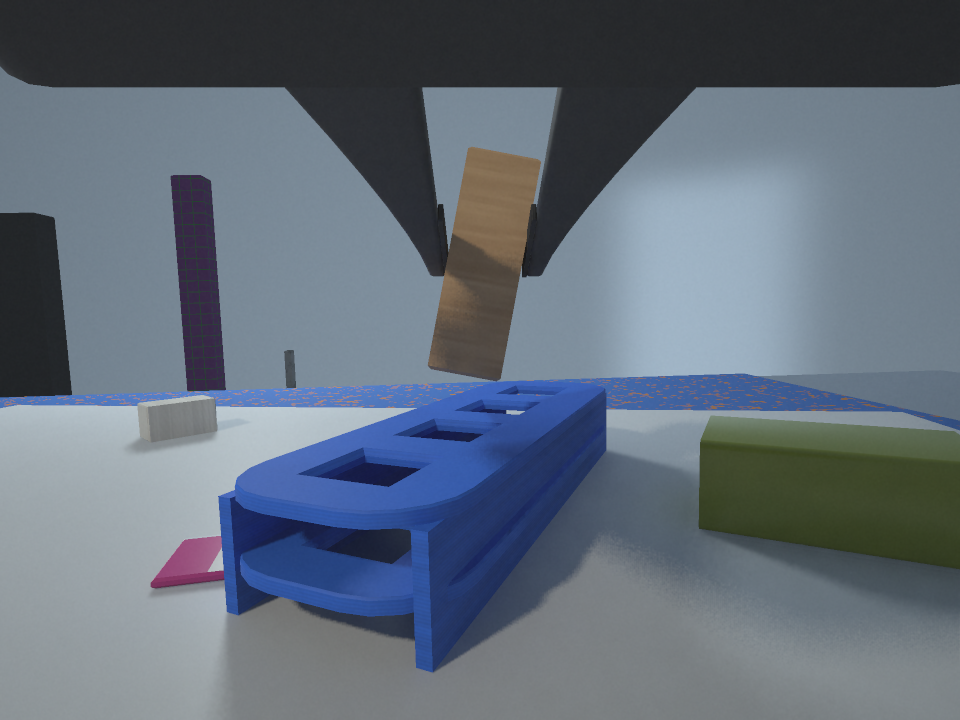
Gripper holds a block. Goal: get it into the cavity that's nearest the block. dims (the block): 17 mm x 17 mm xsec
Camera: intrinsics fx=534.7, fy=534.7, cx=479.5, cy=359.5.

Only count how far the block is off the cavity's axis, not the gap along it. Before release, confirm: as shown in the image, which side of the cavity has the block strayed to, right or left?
Right
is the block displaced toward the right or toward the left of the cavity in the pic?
toward the right
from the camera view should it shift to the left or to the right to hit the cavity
to the left
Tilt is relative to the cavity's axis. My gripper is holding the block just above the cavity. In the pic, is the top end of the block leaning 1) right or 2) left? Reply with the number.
1
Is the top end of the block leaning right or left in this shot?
Right.
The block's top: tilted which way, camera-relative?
Away from the camera.
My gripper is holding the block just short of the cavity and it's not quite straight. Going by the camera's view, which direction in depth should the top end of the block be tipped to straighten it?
Toward the camera
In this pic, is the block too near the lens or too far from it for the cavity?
Too near
